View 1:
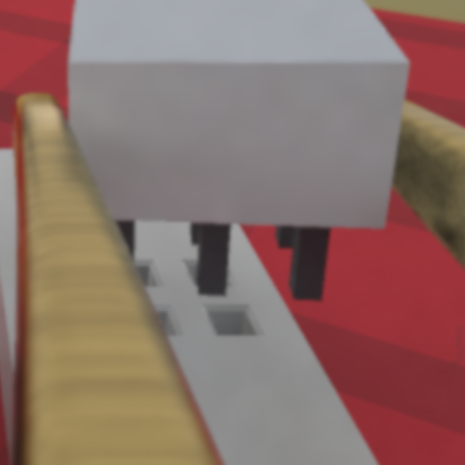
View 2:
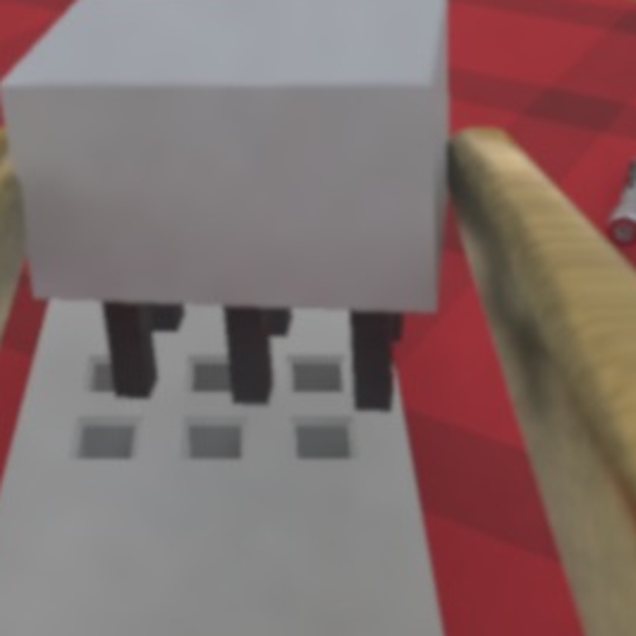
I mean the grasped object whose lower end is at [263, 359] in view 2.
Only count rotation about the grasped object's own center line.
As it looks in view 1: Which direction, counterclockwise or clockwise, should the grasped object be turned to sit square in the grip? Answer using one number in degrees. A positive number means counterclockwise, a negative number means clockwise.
11

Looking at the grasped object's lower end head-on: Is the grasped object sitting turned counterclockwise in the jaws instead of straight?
yes

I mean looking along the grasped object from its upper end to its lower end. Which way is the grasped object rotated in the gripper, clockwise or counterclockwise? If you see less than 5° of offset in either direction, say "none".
clockwise

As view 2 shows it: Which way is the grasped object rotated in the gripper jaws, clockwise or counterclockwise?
clockwise
